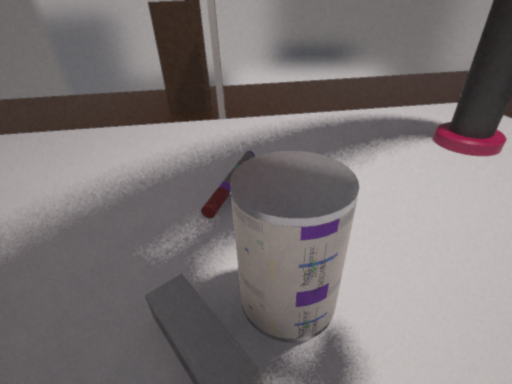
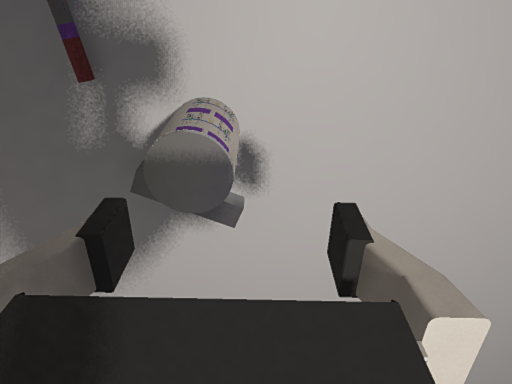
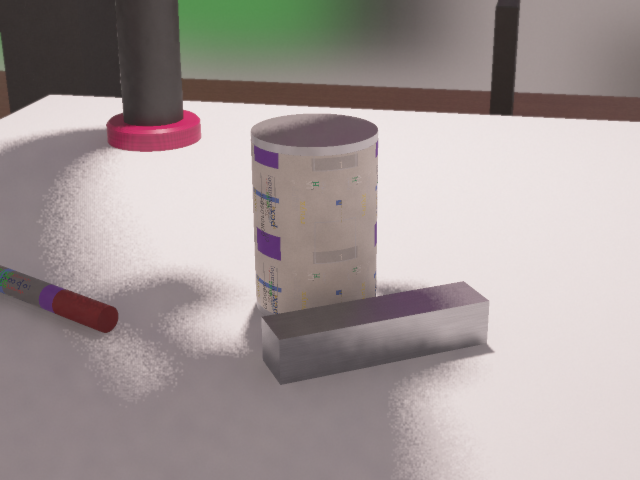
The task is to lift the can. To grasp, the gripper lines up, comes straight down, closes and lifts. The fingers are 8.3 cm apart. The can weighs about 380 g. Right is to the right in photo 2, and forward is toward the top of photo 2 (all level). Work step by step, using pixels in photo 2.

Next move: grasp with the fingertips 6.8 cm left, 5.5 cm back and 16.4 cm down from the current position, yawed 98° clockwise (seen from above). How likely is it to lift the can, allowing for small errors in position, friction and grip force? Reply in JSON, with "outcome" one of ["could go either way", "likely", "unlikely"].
Open fingertips: [166, 213] and [171, 130]
Their height above the table: 8.7 cm
Way in: a finger hits the can at [181, 131].
Answer: {"outcome": "unlikely"}
